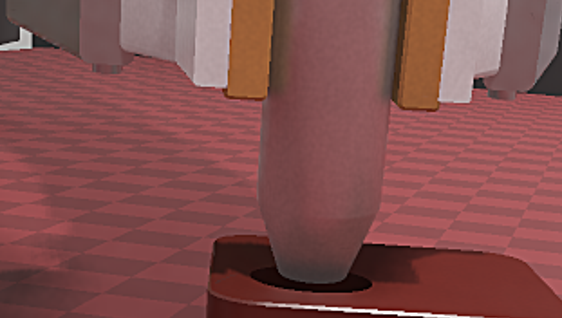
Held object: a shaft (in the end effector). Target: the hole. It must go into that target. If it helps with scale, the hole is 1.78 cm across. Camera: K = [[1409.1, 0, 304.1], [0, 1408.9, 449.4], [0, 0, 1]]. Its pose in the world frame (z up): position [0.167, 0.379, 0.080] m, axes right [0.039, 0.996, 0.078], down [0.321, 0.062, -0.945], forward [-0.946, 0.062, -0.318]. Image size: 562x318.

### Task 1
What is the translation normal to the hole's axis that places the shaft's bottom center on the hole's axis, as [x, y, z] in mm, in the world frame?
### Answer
[0.0, -0.1, 0.0]
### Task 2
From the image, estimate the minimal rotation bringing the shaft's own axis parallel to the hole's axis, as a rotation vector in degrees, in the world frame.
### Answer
[0, -5, 0]
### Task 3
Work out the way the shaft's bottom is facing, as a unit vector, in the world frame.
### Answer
[-0.09, 0.00, -1.00]
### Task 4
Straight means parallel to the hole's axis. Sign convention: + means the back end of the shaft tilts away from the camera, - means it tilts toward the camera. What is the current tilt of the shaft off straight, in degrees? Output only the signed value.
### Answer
-5
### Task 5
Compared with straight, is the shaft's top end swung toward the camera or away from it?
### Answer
The top end is swung toward the camera.
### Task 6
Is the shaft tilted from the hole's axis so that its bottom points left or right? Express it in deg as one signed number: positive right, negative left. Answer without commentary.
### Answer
0
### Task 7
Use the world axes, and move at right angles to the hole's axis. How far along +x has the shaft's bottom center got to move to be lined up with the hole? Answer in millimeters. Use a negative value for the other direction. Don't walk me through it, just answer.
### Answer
0
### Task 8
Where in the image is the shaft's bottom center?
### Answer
[312, 273]
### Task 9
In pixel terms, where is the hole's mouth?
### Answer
[311, 279]
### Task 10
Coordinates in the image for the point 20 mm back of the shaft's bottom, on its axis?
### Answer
[324, 133]
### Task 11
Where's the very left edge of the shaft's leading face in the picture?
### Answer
[278, 270]
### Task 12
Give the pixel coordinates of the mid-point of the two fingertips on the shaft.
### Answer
[341, 3]
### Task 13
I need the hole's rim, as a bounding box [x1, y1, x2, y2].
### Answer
[250, 266, 372, 293]
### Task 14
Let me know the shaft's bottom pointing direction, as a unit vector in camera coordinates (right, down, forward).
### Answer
[-0.08, 0.91, 0.40]
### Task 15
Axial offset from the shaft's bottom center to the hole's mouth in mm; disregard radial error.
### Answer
1 mm
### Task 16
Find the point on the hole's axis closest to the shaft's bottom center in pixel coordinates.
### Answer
[311, 273]
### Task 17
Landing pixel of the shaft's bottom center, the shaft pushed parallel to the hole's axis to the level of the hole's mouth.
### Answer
[311, 279]
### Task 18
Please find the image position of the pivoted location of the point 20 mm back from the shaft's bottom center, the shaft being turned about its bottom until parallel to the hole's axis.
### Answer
[323, 131]
